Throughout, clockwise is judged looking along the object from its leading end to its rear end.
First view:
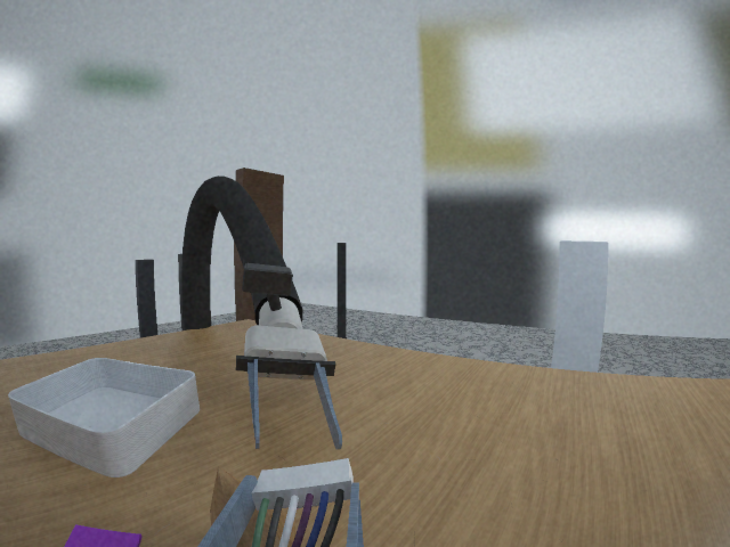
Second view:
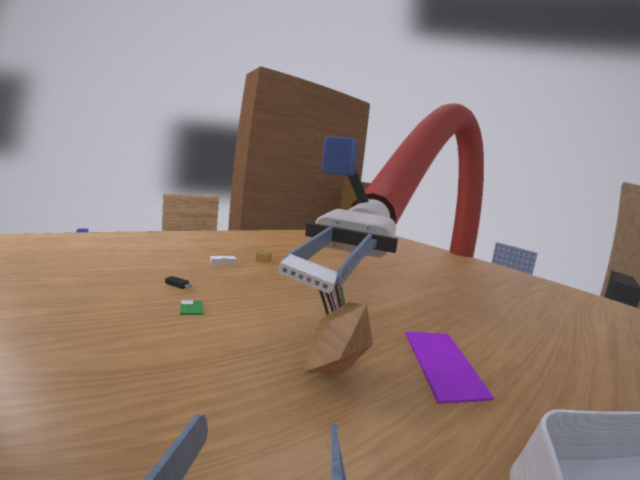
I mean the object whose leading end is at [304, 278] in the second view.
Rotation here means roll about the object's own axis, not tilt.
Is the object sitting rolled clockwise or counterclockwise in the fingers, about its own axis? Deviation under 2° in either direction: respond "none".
clockwise
